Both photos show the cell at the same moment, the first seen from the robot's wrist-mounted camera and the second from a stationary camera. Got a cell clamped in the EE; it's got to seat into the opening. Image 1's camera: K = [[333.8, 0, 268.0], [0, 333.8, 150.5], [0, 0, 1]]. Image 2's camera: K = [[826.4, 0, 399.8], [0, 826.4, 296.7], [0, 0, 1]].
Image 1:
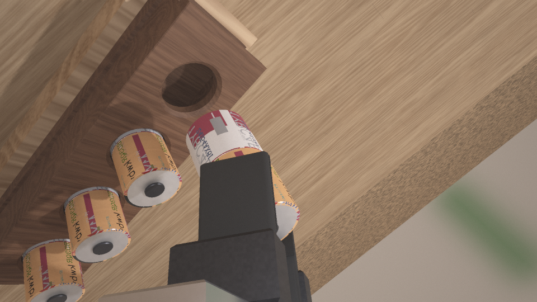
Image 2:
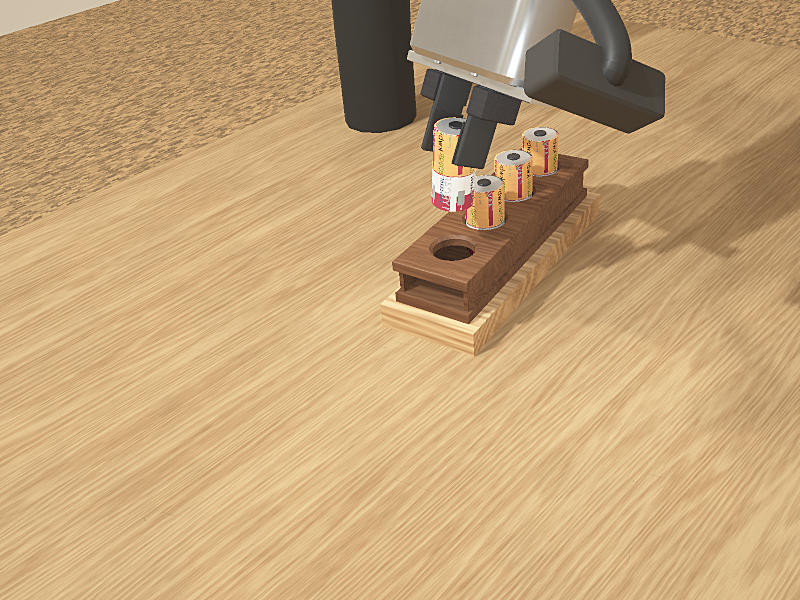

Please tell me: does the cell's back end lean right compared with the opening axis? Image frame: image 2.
Yes
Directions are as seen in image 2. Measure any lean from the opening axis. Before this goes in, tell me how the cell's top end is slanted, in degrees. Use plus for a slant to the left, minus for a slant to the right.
-5°
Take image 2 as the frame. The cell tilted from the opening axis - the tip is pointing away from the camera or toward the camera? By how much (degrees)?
Away, 1 degree
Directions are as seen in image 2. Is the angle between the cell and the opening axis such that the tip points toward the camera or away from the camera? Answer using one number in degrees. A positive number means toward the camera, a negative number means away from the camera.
-1
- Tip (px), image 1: (216, 135)
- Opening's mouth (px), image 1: (191, 91)
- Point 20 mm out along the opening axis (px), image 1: (207, 115)
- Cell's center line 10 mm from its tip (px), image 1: (224, 150)
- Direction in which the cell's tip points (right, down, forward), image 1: [-0.41, -0.64, 0.65]
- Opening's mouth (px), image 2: (453, 247)
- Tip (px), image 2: (452, 201)
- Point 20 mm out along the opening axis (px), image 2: (452, 220)
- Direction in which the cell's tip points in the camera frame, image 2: [-0.01, 0.81, 0.59]
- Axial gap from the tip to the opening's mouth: 33.0 mm
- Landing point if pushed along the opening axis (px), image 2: (454, 246)
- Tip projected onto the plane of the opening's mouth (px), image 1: (189, 92)
